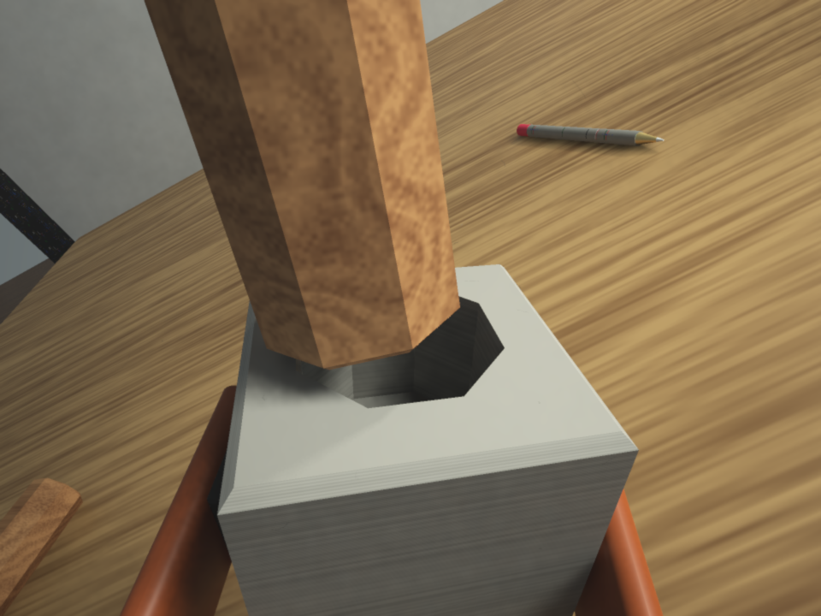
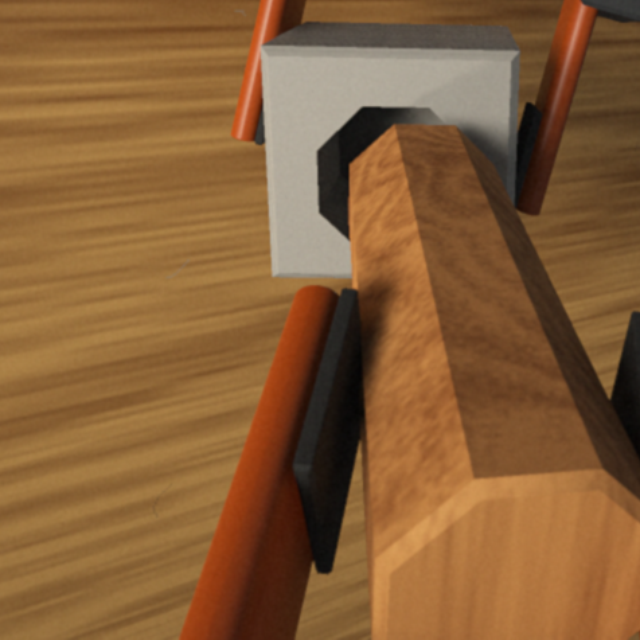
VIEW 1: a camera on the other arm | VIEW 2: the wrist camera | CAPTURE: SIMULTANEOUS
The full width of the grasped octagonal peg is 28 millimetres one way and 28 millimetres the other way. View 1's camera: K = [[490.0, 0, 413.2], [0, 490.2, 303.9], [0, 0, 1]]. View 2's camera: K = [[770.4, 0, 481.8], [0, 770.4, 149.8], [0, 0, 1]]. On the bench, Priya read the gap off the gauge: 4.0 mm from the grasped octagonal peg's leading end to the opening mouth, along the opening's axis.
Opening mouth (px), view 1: [396, 333]
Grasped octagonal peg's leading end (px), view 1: [363, 316]
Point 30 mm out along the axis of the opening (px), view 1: [398, 143]
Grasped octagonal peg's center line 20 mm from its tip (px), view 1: [333, 188]
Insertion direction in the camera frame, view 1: [-0.02, 0.84, 0.54]
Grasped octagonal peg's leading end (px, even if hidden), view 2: [420, 188]
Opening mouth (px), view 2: [396, 183]
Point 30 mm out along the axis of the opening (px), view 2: [381, 238]
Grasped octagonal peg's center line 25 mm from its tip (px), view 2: [437, 251]
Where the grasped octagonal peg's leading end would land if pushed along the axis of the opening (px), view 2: [421, 182]
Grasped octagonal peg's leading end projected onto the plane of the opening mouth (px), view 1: [364, 337]
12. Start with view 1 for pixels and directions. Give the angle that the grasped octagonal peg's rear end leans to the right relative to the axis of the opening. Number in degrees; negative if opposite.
-10
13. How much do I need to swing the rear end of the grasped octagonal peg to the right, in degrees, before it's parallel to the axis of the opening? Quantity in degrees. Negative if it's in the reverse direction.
10
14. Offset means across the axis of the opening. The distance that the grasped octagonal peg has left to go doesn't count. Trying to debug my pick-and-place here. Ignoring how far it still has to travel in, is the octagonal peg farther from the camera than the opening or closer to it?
Closer
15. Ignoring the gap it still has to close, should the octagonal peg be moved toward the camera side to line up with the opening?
No
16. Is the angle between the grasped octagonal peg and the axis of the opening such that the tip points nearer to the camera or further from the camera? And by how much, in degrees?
6° nearer
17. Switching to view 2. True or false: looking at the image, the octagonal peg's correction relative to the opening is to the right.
False
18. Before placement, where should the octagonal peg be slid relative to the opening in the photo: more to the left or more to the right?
It should be slid more to the left.
